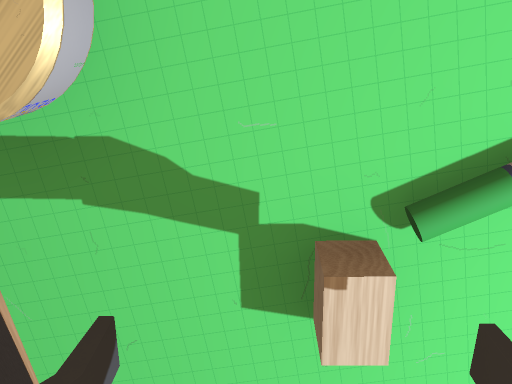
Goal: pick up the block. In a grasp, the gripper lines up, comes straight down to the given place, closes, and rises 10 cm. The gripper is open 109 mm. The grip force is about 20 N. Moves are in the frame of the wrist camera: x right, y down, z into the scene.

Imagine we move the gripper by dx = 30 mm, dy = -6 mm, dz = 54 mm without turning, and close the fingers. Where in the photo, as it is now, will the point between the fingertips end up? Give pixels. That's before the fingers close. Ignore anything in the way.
(354, 286)

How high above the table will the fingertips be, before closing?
13 mm

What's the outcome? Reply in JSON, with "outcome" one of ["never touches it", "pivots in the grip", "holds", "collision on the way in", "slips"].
{"outcome": "holds"}
